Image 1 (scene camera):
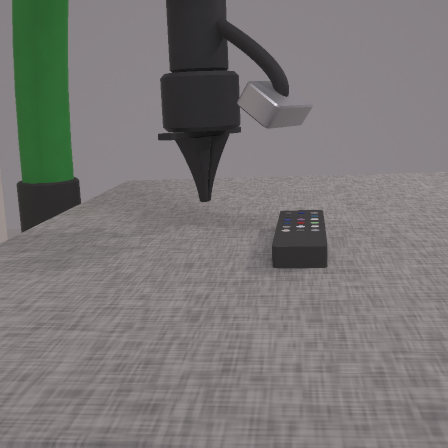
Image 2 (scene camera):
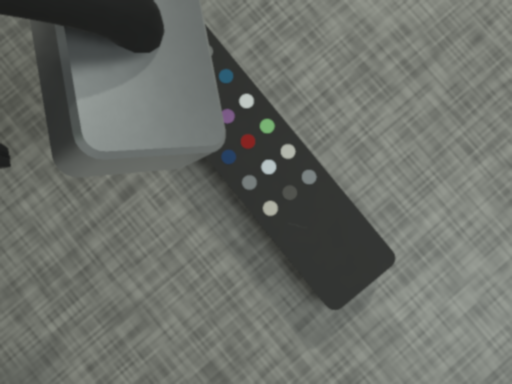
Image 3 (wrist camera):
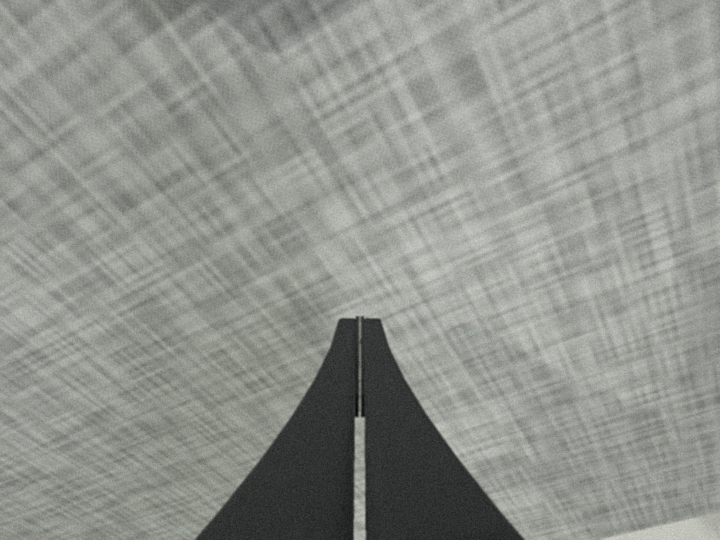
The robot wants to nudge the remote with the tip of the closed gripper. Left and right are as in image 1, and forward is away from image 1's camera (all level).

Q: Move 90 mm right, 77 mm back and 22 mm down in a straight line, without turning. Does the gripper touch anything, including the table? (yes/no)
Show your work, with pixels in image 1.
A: Path of the gripper's tip: [205, 201] to [307, 235]
Height above the table: 27 mm to 6 mm
After 83 mm, a finger hits the remote at [278, 219].
Answer: yes
